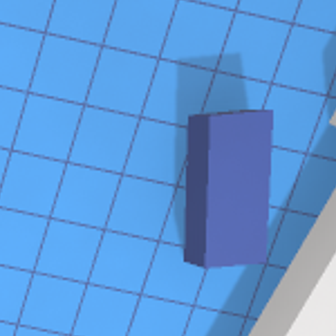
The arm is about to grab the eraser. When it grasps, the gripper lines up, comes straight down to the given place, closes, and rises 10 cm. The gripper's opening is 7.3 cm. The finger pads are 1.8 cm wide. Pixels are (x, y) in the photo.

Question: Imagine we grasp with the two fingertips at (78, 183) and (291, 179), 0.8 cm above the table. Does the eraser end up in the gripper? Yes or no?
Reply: Yes
